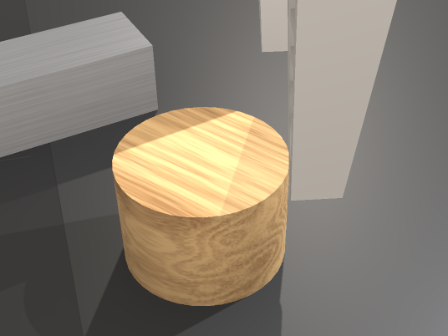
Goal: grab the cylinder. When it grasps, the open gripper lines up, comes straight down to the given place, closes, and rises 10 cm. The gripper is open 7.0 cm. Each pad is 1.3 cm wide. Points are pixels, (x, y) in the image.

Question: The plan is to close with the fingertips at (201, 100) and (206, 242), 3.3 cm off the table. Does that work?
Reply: Yes
